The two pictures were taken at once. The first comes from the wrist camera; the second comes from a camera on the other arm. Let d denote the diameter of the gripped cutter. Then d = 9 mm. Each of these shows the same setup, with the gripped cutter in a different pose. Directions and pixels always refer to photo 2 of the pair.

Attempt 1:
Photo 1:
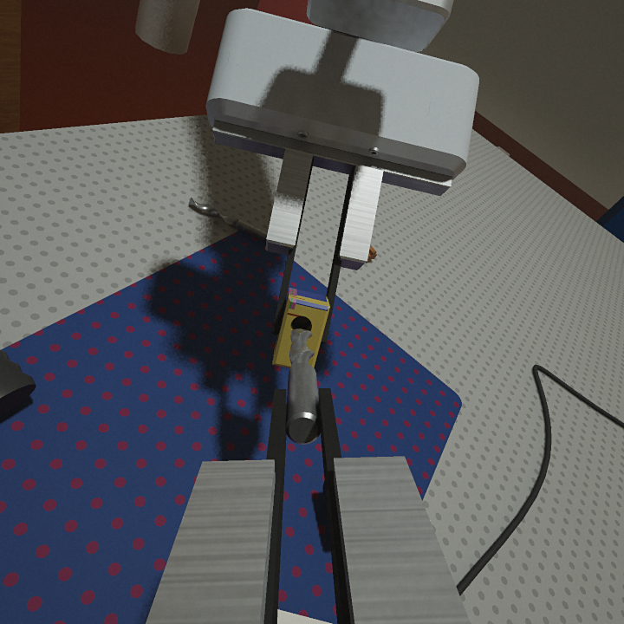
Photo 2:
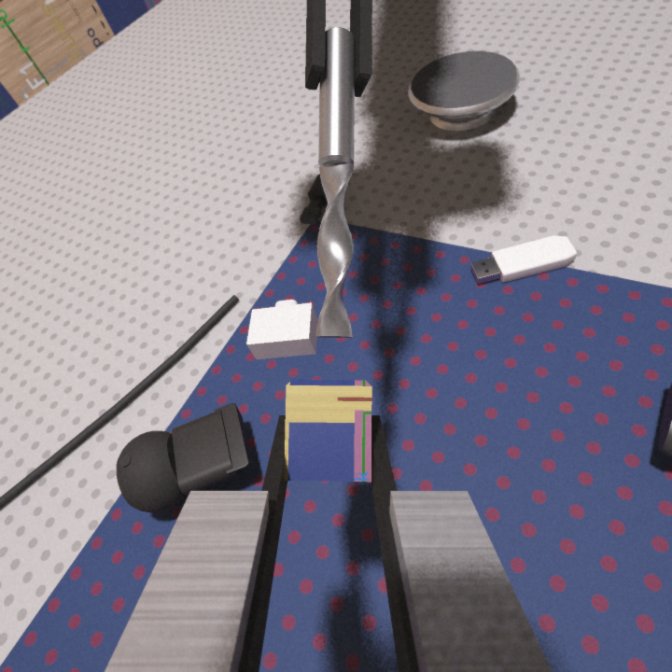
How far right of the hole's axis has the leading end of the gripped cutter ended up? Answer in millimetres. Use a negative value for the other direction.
0.0
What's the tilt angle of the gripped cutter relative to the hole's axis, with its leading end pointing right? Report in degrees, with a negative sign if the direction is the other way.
0
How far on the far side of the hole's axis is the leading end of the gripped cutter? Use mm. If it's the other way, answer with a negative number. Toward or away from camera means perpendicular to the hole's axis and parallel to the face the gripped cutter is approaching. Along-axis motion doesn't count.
0.0
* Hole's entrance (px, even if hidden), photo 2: (333, 381)
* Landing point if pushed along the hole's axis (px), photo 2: (333, 381)
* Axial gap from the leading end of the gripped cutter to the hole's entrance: 10.6 mm

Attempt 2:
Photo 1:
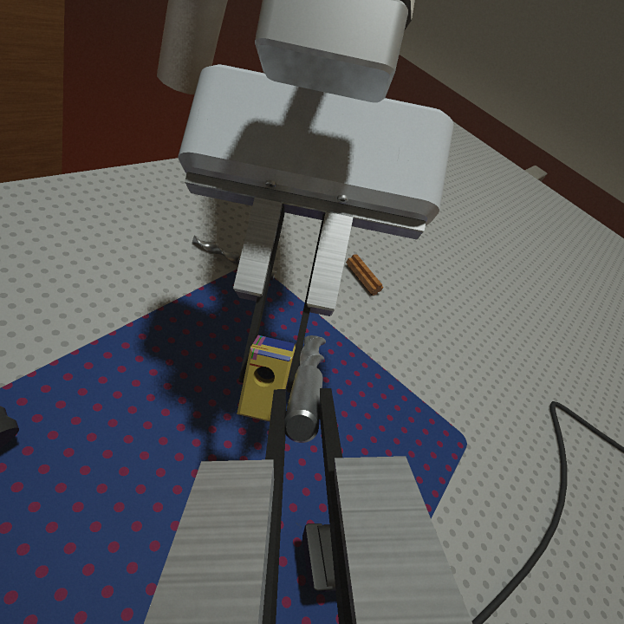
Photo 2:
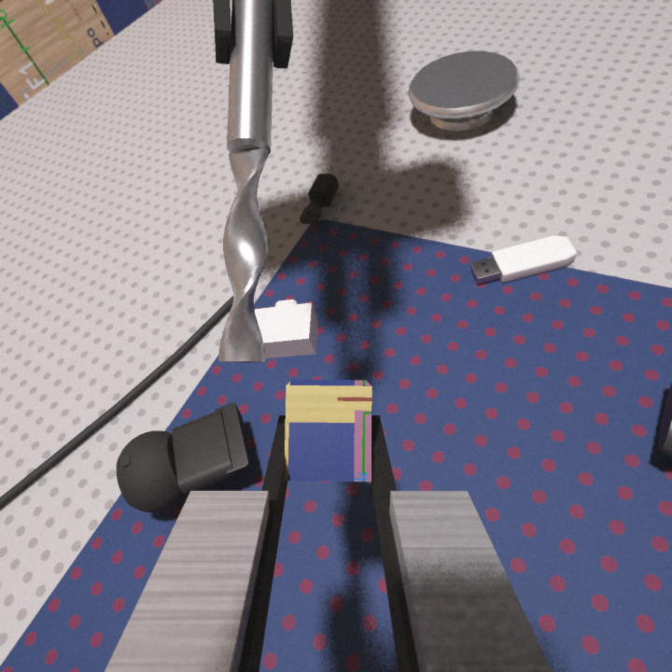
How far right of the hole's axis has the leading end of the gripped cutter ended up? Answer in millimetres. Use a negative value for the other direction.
-19.7
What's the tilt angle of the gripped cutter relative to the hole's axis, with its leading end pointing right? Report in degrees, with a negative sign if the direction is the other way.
0
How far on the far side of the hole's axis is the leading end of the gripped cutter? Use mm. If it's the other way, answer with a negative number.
-19.9
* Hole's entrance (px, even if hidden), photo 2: (333, 381)
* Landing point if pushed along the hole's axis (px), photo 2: (241, 376)
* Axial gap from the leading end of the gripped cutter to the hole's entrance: 2.9 mm
